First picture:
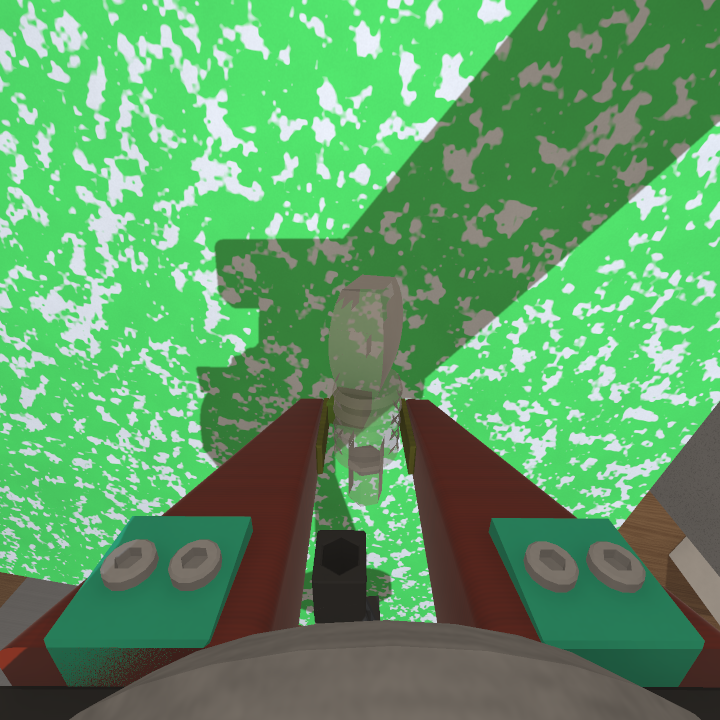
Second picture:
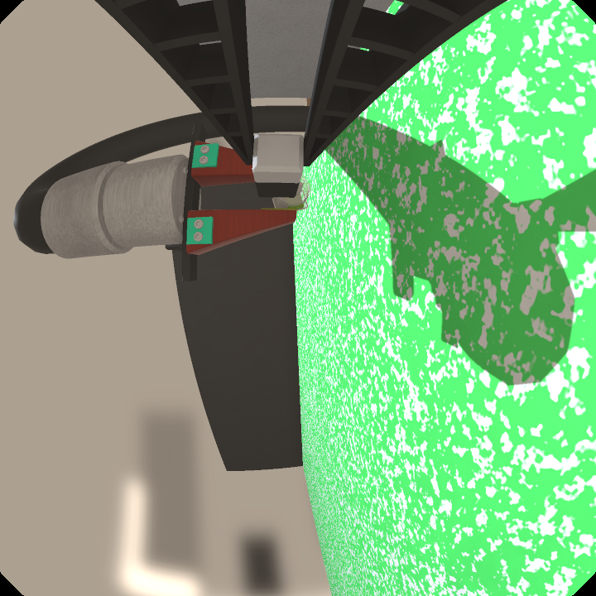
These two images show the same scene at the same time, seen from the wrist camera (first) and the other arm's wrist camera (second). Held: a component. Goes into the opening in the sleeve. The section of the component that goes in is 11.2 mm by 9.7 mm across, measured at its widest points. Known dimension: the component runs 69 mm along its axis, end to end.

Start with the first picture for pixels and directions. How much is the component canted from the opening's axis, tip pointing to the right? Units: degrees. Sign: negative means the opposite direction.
0
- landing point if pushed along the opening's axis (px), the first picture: (364, 526)
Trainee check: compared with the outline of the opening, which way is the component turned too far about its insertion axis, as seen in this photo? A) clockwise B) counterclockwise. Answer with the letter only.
A
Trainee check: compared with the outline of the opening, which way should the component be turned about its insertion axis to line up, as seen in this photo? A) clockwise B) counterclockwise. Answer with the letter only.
B
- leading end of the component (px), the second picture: (296, 178)
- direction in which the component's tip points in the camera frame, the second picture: [0.09, 0.12, -0.99]
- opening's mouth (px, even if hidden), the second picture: (277, 182)
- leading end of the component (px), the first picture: (365, 494)
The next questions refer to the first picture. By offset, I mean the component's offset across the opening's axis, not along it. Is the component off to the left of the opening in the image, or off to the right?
It's off to the right.
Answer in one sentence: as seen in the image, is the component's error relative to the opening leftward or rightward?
Its error is rightward.
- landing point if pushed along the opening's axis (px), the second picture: (298, 168)
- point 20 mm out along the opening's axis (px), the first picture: (339, 507)
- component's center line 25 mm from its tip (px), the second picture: (292, 191)
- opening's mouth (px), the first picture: (340, 554)
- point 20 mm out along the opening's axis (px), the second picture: (276, 193)
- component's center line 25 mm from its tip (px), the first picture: (366, 431)
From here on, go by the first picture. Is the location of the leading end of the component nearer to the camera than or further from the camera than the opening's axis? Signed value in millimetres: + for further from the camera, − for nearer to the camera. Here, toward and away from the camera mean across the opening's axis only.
10
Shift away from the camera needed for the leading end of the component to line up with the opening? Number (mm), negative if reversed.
-10
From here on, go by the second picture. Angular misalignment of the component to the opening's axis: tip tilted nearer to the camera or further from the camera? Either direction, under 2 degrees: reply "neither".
neither
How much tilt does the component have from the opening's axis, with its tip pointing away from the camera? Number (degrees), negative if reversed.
0
